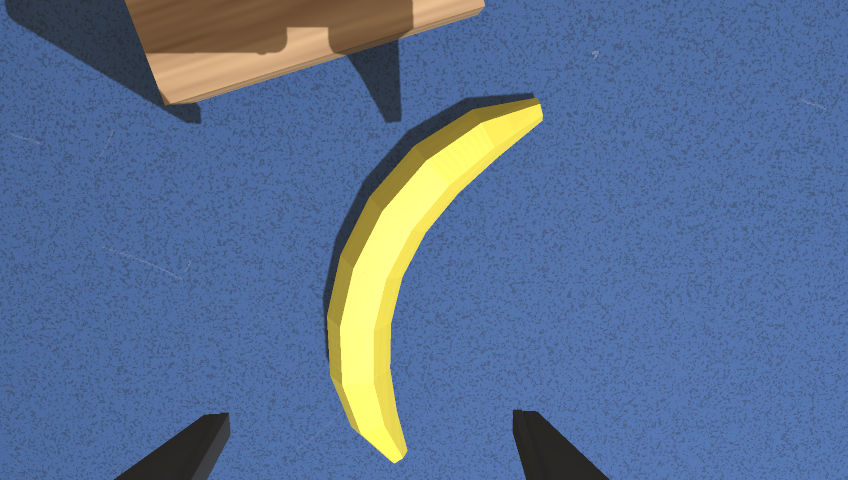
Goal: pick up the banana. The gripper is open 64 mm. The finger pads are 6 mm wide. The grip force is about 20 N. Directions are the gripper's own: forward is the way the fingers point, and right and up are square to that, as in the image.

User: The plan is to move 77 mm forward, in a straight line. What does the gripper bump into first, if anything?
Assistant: Nothing
